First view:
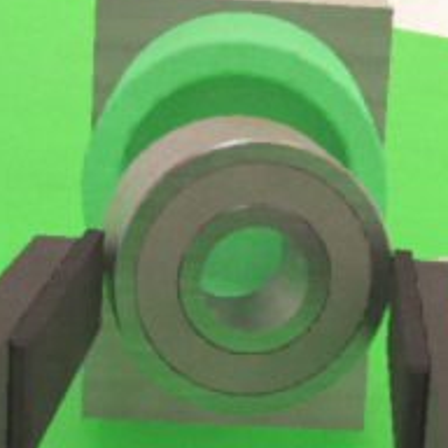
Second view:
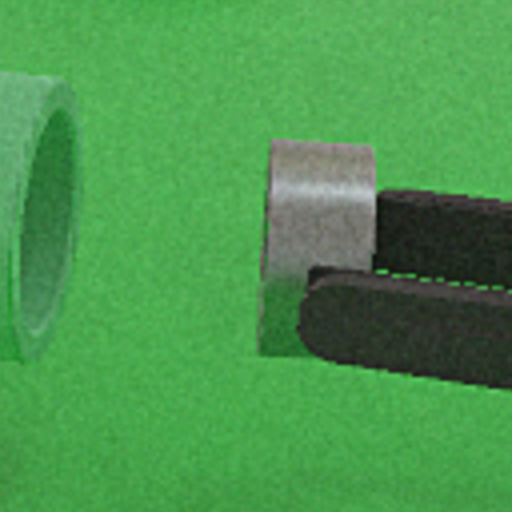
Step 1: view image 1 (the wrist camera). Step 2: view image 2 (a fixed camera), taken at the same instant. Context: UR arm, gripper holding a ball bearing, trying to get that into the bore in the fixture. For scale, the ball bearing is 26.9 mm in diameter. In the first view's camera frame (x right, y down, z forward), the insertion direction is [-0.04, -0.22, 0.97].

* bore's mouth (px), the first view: [235, 193]
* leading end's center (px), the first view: [232, 247]
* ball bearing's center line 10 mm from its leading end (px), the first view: [250, 273]
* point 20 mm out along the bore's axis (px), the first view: [232, 232]
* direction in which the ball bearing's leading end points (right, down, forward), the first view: [-0.23, -0.23, 0.95]
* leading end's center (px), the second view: [264, 247]
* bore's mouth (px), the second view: [50, 221]
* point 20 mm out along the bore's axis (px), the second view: [208, 240]
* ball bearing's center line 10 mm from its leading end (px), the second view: [345, 252]
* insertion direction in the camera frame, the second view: [-0.98, -0.12, 0.13]
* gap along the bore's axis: 27.0 mm
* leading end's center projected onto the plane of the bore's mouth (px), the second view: [50, 221]
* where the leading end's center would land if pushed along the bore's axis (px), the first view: [235, 193]

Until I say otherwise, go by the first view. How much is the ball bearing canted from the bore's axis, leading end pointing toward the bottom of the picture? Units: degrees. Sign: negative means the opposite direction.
-1.0

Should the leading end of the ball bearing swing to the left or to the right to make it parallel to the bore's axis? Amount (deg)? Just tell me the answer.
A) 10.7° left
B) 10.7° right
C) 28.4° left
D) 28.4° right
B

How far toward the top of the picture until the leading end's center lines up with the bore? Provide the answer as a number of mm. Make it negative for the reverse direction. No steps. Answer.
0.0

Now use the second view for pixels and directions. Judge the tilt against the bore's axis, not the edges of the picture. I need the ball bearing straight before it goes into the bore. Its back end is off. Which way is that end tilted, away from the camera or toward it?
Away from the camera.

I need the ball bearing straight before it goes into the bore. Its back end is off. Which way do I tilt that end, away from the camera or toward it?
Toward the camera.
